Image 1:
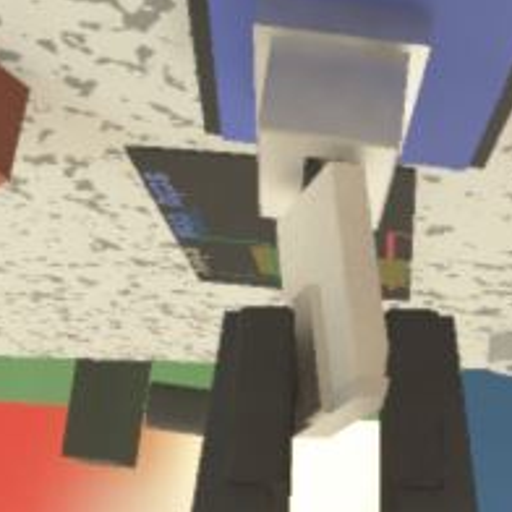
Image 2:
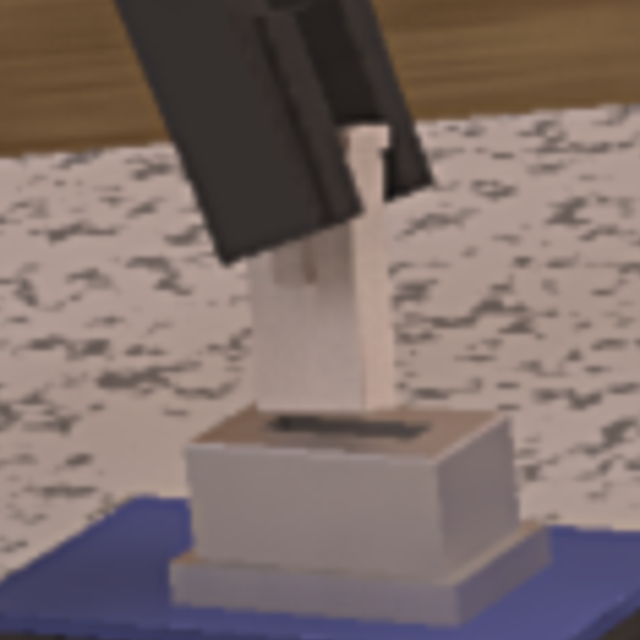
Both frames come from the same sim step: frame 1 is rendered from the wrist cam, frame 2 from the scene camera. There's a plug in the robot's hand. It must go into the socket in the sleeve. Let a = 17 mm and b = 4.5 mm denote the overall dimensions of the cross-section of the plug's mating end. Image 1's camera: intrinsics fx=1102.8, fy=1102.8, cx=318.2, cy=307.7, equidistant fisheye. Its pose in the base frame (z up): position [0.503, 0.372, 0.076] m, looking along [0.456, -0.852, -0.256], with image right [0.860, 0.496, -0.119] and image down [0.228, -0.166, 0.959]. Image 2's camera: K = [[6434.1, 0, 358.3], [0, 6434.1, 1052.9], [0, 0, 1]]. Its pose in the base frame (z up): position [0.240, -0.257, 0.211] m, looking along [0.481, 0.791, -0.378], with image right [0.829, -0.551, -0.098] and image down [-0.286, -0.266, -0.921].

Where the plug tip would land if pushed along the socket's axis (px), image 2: (328, 427)

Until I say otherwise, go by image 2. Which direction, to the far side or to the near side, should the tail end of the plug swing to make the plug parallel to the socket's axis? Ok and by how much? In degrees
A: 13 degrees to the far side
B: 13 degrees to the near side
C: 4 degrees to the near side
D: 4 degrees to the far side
B

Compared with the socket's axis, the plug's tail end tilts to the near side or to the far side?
Far side
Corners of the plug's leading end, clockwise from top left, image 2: (255, 412), (290, 408), (399, 409), (364, 413)
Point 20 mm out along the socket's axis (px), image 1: (302, 346)

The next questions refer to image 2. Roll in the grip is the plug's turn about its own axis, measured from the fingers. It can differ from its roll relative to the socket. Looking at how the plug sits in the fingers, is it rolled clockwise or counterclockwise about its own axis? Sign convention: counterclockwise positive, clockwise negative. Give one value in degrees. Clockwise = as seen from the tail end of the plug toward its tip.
-24
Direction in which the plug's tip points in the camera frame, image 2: [0.07, 0.99, 0.16]
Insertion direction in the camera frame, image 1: [0.12, -0.96, 0.26]
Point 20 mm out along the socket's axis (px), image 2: (326, 230)
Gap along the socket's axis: 1.7 mm
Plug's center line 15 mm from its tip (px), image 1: (331, 312)
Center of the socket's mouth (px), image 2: (346, 427)
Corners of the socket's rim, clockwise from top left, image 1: (304, 155), (348, 161), (339, 213), (300, 208)
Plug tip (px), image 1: (318, 193)
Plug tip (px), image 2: (327, 410)

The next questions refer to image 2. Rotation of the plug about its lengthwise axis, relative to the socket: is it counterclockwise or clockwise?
Clockwise

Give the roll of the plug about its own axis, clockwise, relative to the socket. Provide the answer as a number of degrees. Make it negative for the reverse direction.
21

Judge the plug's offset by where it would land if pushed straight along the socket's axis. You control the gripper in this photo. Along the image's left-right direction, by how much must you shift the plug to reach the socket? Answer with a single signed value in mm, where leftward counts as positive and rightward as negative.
-1.7 mm

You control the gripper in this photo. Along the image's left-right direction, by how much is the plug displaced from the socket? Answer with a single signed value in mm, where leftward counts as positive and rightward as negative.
+1.7 mm
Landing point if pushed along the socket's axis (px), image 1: (319, 180)

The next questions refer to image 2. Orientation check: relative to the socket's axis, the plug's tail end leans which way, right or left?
Right
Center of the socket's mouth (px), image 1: (322, 186)

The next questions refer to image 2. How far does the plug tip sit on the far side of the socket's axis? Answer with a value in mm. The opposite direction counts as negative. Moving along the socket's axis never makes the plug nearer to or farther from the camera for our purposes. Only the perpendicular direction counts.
0.5

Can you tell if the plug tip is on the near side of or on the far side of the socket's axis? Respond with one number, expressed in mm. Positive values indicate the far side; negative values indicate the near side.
0.5
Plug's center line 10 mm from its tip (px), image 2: (320, 309)

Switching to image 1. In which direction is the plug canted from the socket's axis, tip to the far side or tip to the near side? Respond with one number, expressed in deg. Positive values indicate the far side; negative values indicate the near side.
5

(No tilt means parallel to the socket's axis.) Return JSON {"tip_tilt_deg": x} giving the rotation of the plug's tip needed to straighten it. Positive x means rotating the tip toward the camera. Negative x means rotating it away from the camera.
{"tip_tilt_deg": 5}
